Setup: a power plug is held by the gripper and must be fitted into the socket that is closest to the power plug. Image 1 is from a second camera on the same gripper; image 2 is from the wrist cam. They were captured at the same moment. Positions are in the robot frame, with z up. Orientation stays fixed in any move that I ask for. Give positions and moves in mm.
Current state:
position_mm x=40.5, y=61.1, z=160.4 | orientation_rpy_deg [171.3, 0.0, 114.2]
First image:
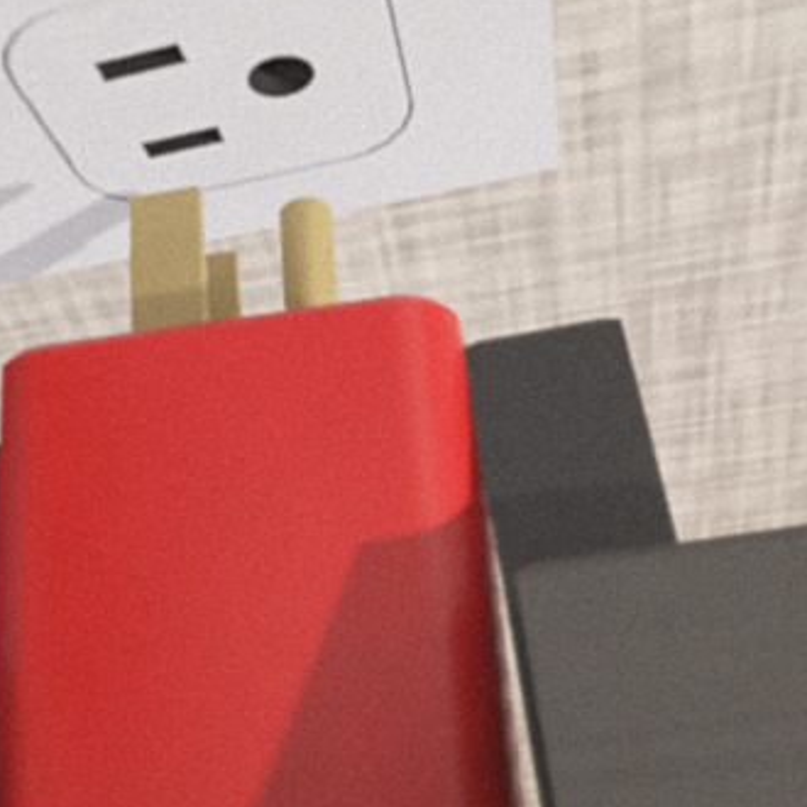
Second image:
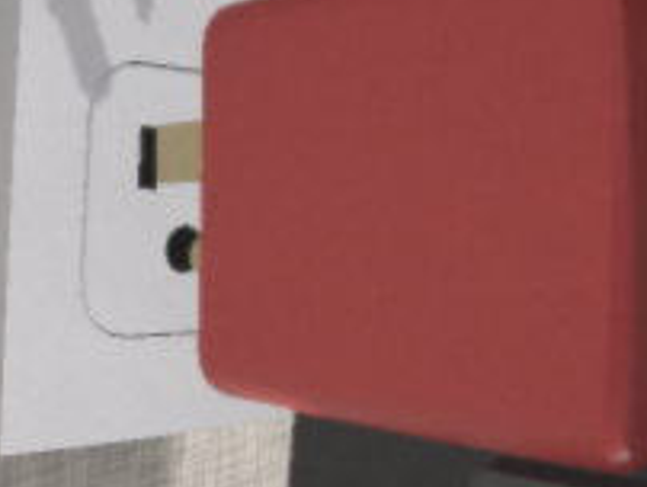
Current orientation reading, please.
[171.3, 0.0, 114.2]
